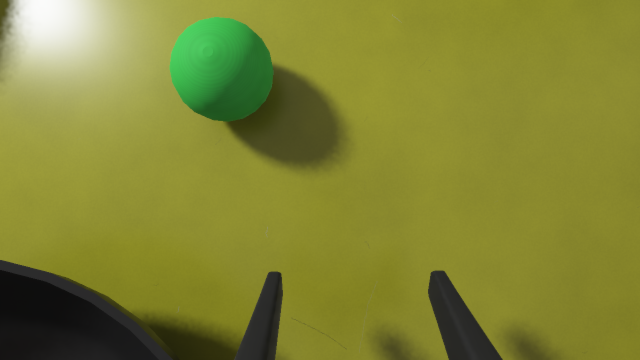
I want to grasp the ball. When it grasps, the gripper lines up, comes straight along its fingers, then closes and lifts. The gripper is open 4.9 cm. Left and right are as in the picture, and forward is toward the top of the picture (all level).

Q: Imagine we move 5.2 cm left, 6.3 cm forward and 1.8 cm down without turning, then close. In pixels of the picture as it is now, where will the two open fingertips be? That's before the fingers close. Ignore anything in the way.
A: (155, 110) and (280, 109)

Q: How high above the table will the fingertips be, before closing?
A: 2.0 cm

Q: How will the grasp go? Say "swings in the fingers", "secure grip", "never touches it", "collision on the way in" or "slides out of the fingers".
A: slides out of the fingers

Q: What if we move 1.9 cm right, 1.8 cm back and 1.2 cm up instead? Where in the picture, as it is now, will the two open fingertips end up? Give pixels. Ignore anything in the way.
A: (339, 352) and (504, 351)

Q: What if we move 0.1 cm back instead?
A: (282, 284) and (429, 283)

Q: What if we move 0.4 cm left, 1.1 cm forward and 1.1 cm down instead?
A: (275, 246) and (409, 245)

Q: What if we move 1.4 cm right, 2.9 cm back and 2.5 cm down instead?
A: (324, 343) and (449, 343)

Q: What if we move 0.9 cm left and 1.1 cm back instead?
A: (254, 318) and (401, 317)
